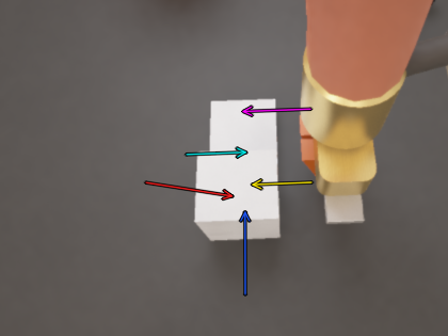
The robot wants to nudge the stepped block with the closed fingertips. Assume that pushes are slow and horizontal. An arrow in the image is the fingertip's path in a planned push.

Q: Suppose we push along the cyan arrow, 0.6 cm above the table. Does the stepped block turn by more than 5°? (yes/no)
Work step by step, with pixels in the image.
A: The push goes from [186, 154] to [245, 152].
In the image, it goes mostly right.
The center of mass is at [242, 180]. Projected to the push's height, it's at [244, 188].
The push's line passes above the center of mass.
Pushing right, above the center of mass, turns it clockwise.
Answer: yes
